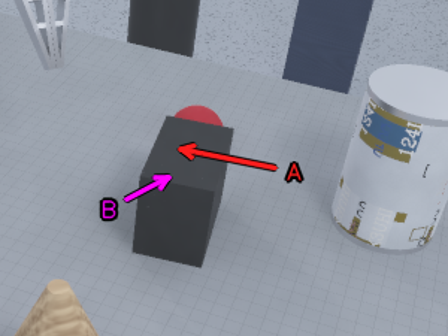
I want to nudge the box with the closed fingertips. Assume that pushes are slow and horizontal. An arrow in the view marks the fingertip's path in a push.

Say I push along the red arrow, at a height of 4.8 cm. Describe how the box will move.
It slides, and turns counterclockwise by about 45° (seen from above).
